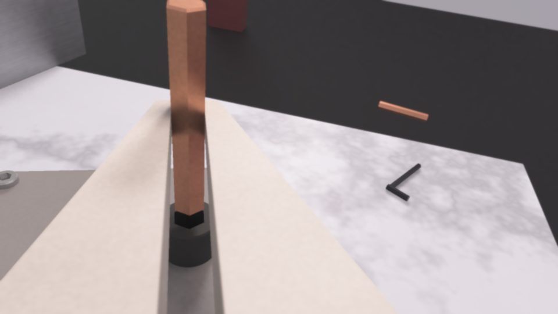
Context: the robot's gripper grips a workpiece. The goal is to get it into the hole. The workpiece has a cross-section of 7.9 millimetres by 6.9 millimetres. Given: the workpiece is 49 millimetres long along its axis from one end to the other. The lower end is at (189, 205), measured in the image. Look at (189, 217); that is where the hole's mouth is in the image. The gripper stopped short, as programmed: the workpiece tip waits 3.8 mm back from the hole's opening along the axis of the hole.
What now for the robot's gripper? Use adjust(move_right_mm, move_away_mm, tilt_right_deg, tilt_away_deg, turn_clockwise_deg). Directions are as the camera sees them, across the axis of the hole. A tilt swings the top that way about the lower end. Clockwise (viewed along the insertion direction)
adjust(-0.1, -0.1, 0, 0, 0)

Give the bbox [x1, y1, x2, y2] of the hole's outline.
[174, 206, 204, 228]

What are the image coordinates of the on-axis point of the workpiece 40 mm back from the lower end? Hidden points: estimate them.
(187, 50)

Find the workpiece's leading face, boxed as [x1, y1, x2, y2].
[177, 196, 201, 214]

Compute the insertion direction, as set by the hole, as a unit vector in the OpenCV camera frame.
[-0.11, 0.81, 0.58]

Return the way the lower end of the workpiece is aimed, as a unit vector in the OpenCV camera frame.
[-0.11, 0.81, 0.58]

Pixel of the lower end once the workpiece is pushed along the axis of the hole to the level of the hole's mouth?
(189, 217)
